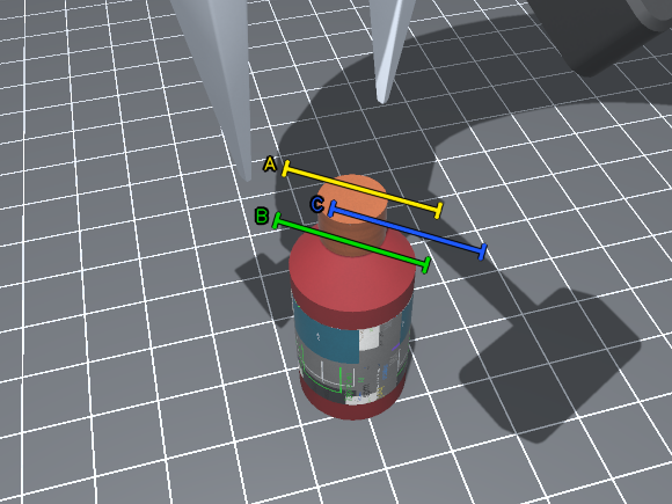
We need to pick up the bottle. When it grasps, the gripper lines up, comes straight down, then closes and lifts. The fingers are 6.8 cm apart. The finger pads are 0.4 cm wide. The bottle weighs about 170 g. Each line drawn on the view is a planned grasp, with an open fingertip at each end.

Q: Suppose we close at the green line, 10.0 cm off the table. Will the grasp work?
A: Yes
